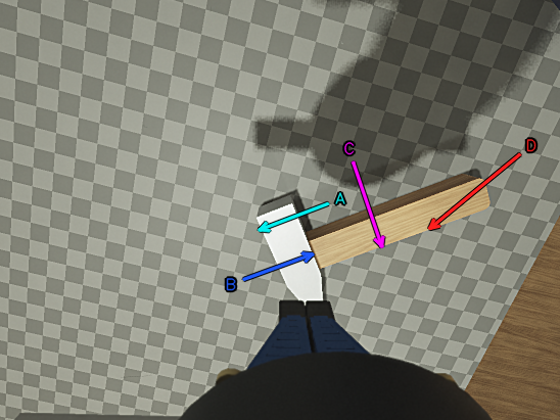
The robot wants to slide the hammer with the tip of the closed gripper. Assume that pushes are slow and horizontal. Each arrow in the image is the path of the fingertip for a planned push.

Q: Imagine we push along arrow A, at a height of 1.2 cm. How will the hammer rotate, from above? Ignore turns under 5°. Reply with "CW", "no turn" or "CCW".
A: CCW
